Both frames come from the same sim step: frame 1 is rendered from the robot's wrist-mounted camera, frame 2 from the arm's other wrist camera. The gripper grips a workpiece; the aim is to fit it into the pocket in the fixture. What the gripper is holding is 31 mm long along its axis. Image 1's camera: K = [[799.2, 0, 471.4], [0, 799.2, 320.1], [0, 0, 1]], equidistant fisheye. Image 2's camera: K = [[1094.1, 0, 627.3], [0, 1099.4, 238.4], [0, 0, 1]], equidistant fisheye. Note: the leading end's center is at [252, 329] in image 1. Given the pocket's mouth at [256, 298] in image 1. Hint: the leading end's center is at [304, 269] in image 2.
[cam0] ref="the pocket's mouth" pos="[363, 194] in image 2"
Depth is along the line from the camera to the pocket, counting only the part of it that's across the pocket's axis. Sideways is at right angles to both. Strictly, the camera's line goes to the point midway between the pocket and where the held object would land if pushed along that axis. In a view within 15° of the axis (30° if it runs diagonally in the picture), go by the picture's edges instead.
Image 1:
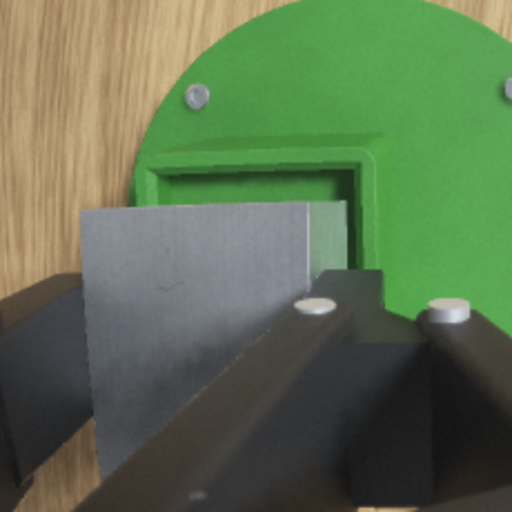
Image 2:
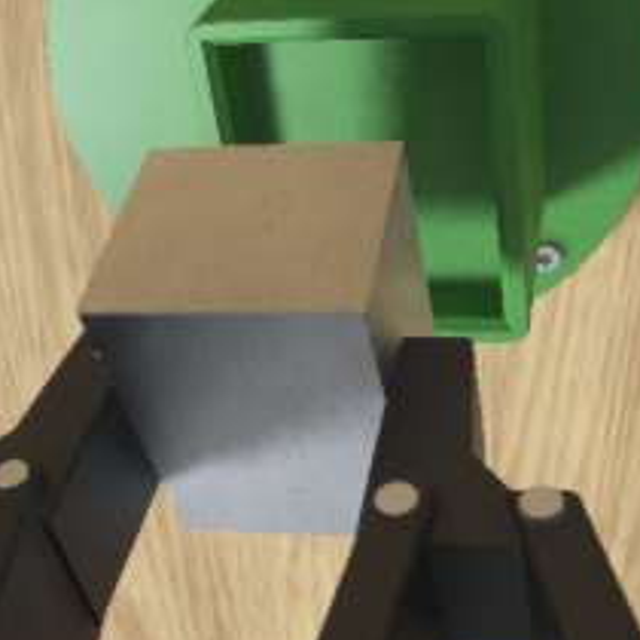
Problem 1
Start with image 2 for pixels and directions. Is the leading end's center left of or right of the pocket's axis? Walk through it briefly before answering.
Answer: Leading end at [304, 269], pocket at [363, 194]
Gap along the axis ≈ 20.9 mm
Pushed straight in, it lands at [335, 193]
Its miss has a component of 26.2 px left
Scale that way ≈ 6.11 px/mm
Offset = 26.2 / 6.11 = 4.3 mm
Final answer: Left
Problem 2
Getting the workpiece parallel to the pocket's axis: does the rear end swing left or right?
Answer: Left
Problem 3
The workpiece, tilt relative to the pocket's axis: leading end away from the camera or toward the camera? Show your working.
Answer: If it were straight, the workpiece would be seen about 39° from end-on
It's seen about 46° from end-on
Its rear end leans 46 - 39 = 7° away from the camera, so its leading end points toward the camera
Final answer: Toward
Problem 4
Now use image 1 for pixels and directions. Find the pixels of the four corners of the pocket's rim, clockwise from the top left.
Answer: [153, 176], [352, 170], [361, 415], [176, 411]
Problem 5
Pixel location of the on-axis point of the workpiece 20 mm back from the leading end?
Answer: [217, 349]
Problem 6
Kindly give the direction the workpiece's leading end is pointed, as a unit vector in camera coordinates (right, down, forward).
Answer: [0.02, -0.15, 0.99]
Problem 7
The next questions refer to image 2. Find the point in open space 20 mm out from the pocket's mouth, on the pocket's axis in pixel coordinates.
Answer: [336, 266]
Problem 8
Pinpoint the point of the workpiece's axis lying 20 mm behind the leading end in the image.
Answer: [277, 372]
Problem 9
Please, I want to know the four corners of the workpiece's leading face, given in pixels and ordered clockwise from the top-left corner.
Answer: [150, 147], [403, 140], [443, 373], [230, 371]
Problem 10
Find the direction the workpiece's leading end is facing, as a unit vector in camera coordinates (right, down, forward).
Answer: [-0.02, -0.68, 0.74]
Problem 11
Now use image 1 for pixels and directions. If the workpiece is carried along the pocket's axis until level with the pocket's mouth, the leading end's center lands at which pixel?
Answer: [278, 298]
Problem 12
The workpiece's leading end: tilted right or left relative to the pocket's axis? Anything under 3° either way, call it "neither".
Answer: neither
